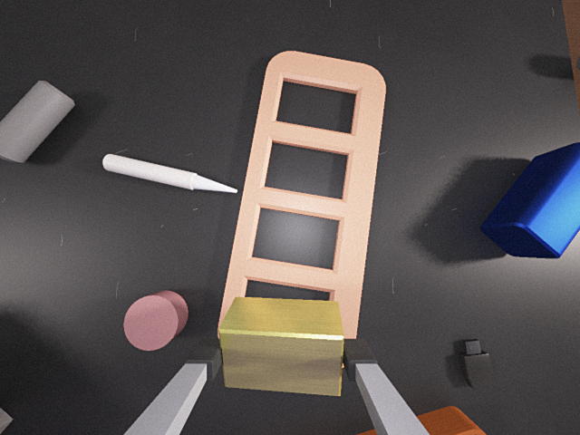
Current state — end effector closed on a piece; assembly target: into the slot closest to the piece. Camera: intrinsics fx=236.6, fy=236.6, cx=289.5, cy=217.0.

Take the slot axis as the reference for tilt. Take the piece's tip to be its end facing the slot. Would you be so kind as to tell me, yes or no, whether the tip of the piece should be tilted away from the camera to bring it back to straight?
Yes
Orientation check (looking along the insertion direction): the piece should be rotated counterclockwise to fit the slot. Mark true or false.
False
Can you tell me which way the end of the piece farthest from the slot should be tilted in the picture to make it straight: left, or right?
Right
